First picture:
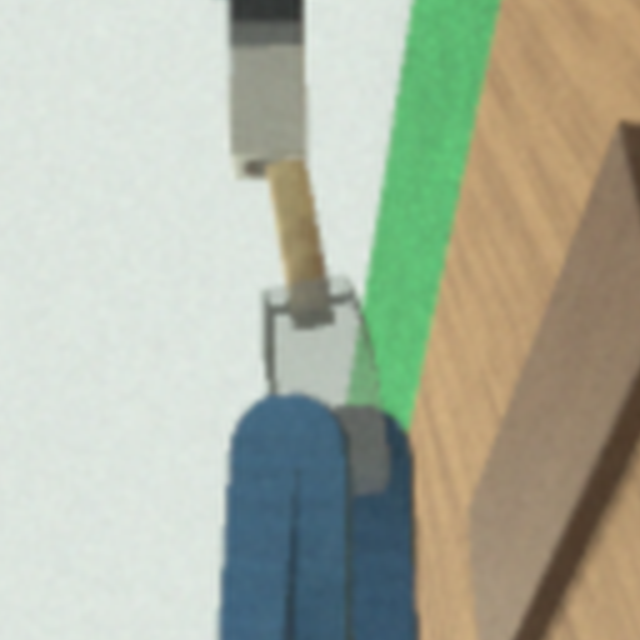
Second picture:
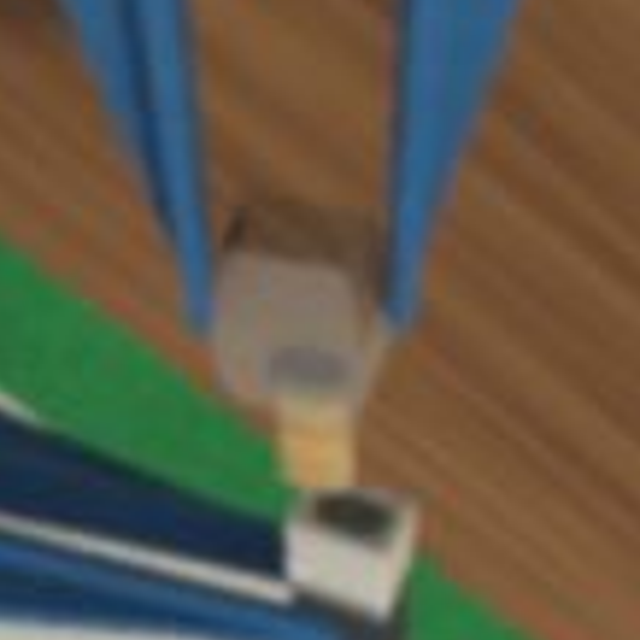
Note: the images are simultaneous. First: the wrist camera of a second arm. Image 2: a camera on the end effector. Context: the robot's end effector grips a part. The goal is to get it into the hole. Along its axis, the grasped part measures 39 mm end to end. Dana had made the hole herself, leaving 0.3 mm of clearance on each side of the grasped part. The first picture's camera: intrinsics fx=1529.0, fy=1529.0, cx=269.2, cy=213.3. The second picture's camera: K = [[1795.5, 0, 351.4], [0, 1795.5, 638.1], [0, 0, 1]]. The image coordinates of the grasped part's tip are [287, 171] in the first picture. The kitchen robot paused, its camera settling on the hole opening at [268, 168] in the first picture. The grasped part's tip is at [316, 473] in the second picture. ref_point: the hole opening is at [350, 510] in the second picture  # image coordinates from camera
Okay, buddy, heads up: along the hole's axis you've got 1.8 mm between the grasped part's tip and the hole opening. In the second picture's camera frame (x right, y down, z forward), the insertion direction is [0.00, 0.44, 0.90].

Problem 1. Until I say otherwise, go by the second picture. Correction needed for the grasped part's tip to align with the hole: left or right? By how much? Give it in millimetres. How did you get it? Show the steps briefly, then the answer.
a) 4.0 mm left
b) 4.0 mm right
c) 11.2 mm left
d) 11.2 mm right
Tip at [316, 473], hole at [350, 510]
Gap along the axis ≈ 1.8 mm
Pushed straight in, it lands at [317, 481]
Its miss has a component of 32.4 px left
Scale that way ≈ 8.12 px/mm
Offset = 32.4 / 8.12 = 4.0 mm
=> b

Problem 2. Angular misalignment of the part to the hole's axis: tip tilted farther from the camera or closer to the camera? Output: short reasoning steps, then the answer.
If it were straight, the part would be seen about 31° from end-on
It's seen about 41° from end-on
Its back end leans 41 - 31 = 10° farther from the camera, so its tip points closer to the camera
=> Closer

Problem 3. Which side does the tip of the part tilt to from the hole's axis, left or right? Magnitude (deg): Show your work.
Tip at [316, 473]
30 mm back along its center line: [300, 292]
If it were straight, that would be at [311, 328]
The difference has a component of 11.0 px left
At about 9.22 px/mm, that's 11.0 / 9.22 = 1.2 mm
Its back end leans asin(1.2 / 30) = 2° that way, so its tip points right
=> 2 deg right

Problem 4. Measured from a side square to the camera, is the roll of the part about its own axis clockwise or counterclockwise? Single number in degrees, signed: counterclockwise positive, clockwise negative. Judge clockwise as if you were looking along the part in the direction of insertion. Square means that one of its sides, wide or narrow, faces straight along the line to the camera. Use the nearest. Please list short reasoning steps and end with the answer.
Across its tip, its midline runs from [283, 466] to [350, 480]
Square to the camera, that would run from [281, 476] to [352, 470]
So it's rolled about 22° clockwise
=> -22

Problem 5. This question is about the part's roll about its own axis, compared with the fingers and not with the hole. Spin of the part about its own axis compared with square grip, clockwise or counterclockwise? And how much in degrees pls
20 deg clockwise

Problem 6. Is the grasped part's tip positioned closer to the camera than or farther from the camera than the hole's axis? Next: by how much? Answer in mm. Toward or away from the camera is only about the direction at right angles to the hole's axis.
4.2 mm farther
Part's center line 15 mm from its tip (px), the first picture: [308, 289]
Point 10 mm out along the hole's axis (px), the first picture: [270, 246]
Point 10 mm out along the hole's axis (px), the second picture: [350, 467]
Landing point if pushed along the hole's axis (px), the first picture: [287, 157]
